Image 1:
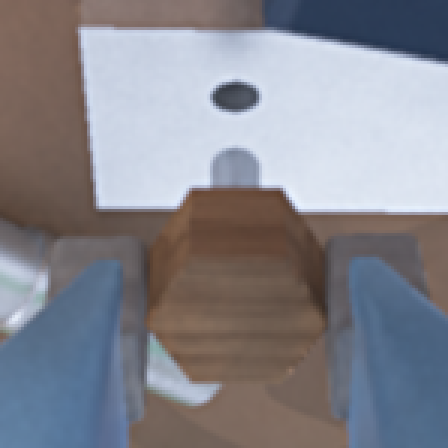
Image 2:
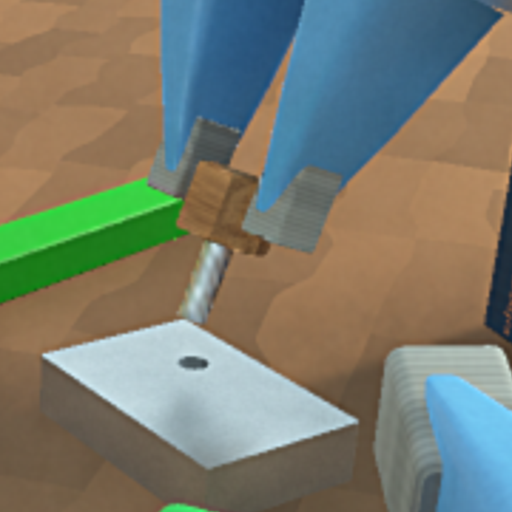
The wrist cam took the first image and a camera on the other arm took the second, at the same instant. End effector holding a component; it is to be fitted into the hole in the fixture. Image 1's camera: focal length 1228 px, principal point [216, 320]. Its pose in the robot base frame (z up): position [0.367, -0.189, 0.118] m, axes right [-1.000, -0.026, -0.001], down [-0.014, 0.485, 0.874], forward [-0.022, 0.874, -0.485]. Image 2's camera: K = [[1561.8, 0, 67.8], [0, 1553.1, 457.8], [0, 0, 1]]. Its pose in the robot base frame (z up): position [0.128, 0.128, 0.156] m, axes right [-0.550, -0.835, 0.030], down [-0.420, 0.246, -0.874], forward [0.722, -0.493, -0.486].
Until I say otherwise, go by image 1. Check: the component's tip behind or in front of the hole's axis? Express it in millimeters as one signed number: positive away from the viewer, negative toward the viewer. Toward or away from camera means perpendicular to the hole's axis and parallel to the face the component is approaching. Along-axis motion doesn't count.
1.3

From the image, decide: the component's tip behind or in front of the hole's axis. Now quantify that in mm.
behind, 1.3 mm

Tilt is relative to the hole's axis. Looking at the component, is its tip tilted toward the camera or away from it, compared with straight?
away
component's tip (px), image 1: [235, 168]
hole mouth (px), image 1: [235, 97]
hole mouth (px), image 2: [193, 363]
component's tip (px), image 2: [191, 318]
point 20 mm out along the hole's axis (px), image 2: [199, 275]
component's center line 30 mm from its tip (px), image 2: [243, 182]
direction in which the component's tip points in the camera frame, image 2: [-0.33, 0.91, 0.26]
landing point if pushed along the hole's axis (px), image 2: [188, 364]
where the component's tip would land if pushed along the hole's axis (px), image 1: [234, 103]

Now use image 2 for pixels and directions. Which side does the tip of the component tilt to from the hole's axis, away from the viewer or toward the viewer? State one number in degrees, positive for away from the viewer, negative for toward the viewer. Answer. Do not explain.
-15
